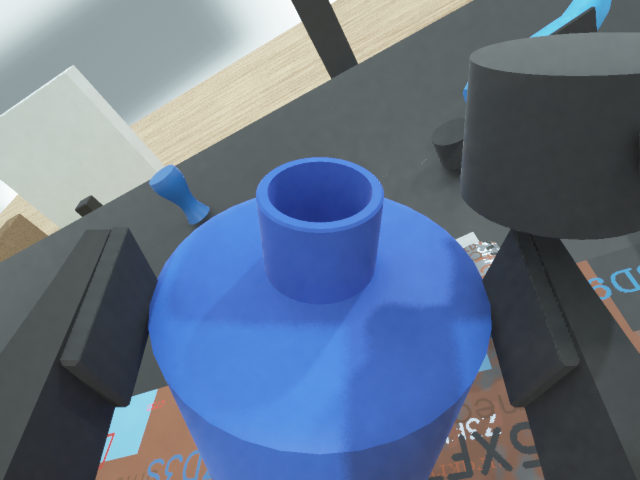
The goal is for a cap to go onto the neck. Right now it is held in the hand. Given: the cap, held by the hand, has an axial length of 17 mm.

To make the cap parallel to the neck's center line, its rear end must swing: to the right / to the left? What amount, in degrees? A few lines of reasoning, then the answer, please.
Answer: Leading end at [552, 192]
10 mm back along its center line: [568, 116]
If it were straight, that would be at [584, 121]
The difference has a component of 14.4 px to the left
At about 9.42 px/mm, that's 14.4 / 9.42 = 1.5 mm
Its rear end leans asin(1.5 / 10) = 9° that way, so its leading end points to the right
=> 9° right

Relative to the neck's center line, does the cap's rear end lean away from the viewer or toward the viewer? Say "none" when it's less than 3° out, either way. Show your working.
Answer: Leading end at [552, 192]
10 mm back along its center line: [568, 116]
If it were straight, that would be at [584, 121]
The difference has a component of 4.5 px away from the viewer
At about 3.82 px/mm, that's 4.5 / 3.82 = 1.2 mm
Its rear end leans asin(1.2 / 10) = 7° that way, so its leading end points toward the viewer
=> Away
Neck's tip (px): [320, 189]
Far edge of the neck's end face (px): [337, 157]
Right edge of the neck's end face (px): [383, 200]
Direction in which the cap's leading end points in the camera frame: [0.11, 0.84, 0.54]
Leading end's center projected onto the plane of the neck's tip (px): [546, 206]
